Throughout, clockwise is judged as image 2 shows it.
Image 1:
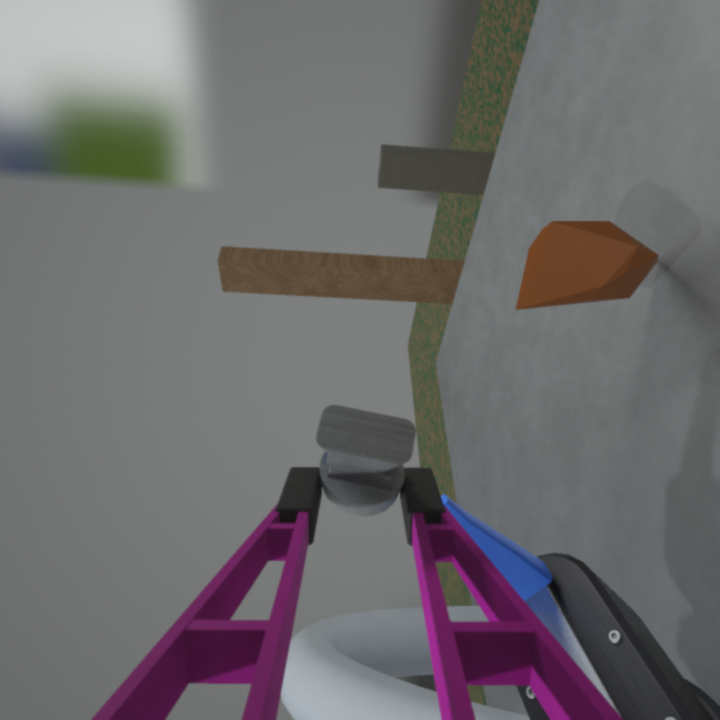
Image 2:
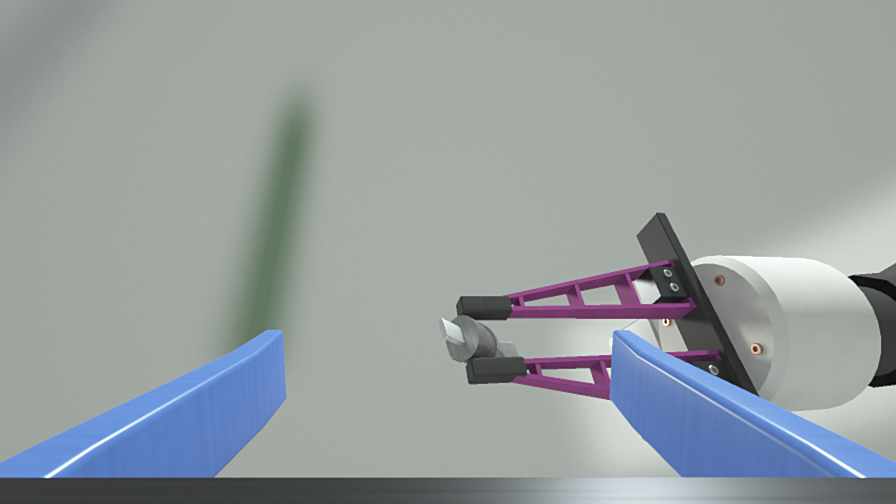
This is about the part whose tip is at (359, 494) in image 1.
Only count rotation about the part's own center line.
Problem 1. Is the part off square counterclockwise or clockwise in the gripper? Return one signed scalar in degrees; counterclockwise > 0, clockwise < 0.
11
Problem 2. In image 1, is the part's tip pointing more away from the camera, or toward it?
Away
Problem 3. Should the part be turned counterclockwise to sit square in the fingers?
No
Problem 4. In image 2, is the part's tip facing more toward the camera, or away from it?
Toward
